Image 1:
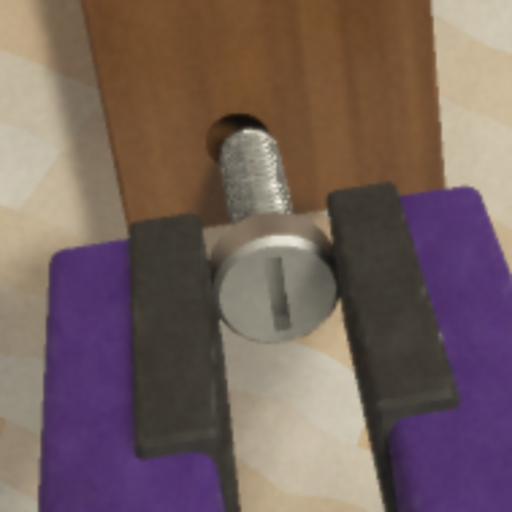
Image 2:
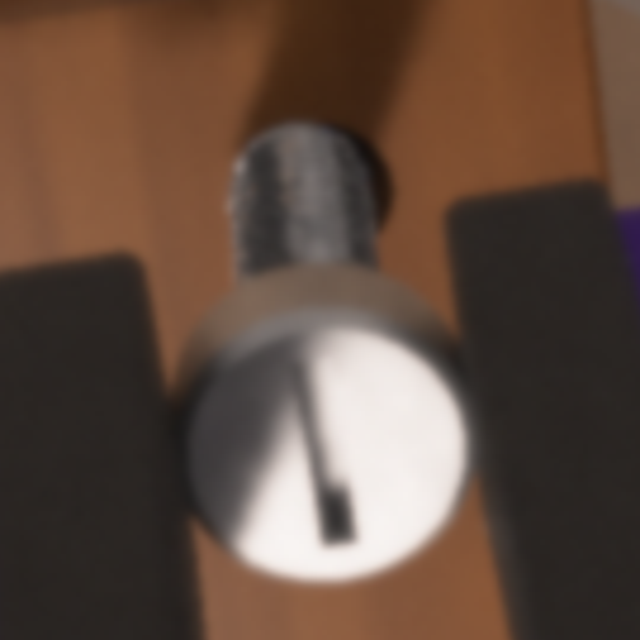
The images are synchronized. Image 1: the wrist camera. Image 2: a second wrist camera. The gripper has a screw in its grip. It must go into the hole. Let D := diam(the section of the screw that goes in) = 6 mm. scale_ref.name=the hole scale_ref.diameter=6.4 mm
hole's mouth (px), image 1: (237, 141)
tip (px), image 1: (248, 154)
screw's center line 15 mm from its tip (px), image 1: (265, 234)
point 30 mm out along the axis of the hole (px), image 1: (264, 322)
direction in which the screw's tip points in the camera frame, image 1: [-0.16, -0.57, 0.81]
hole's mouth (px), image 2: (320, 194)
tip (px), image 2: (298, 186)
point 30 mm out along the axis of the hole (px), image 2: (374, 498)
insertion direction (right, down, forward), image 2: [-0.12, -0.43, 0.90]
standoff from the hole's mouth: 1.2 mm
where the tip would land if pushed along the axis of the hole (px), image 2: (296, 176)
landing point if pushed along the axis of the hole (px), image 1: (247, 148)
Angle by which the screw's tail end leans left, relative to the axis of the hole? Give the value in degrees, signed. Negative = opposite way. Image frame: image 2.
1
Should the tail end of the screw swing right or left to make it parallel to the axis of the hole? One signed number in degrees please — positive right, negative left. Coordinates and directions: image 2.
1
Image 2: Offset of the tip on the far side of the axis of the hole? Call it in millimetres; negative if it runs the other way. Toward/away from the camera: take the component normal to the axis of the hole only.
-1.0
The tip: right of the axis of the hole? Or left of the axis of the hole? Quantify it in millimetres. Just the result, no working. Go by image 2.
0.8 mm left
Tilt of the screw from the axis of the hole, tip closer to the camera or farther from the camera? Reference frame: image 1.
farther
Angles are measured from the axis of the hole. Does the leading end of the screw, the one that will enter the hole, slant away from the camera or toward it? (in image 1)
away
